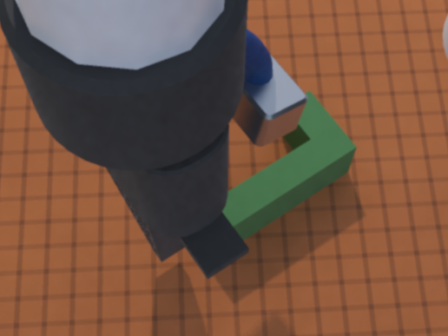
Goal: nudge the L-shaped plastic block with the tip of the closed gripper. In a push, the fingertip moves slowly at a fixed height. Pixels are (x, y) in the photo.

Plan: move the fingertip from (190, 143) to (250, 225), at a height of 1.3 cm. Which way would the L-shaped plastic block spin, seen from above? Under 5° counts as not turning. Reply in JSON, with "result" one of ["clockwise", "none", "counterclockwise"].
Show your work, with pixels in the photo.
In the photo, it goes mostly down.
The center of mass is at (286, 174).
The push's line passes left of the center of mass.
Pushing down, left of the center of mass, turns it counterclockwise.
Answer: {"result": "counterclockwise"}
